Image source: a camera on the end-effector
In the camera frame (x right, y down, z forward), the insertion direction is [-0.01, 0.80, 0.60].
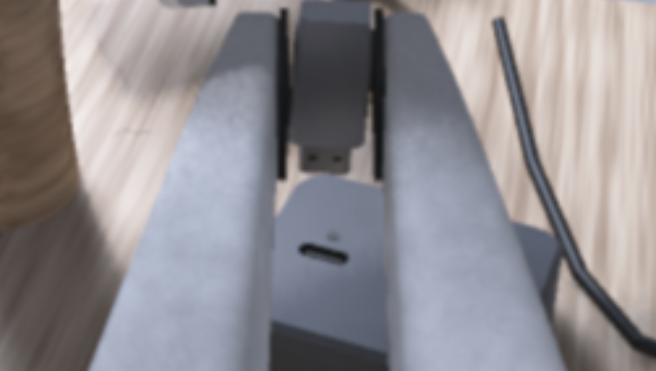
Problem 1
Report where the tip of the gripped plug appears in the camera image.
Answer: (323, 169)

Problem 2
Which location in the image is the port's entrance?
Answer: (323, 253)

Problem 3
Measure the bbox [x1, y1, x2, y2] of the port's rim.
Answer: [298, 242, 349, 264]

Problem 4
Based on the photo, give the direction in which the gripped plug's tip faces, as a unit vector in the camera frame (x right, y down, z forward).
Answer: [-0.06, 0.78, 0.63]

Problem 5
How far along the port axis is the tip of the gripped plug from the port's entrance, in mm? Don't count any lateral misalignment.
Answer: 25.5 mm

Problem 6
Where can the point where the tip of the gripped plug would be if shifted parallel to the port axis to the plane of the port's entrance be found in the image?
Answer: (323, 288)

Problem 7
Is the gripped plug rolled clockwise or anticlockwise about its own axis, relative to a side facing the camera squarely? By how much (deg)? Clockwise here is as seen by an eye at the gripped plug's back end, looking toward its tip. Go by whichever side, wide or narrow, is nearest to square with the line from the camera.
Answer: Anticlockwise, 2 deg

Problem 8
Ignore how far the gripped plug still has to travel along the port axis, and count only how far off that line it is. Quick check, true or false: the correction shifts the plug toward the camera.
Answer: False

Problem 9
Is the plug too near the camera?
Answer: Yes

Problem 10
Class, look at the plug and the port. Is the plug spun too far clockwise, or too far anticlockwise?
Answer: anticlockwise

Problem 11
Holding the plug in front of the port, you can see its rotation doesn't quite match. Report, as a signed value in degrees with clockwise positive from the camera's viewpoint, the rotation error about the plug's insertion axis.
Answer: -21 degrees

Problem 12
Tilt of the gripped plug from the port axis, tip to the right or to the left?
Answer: Left

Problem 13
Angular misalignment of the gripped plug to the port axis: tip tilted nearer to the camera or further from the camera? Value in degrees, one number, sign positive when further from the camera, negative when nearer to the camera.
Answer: +2
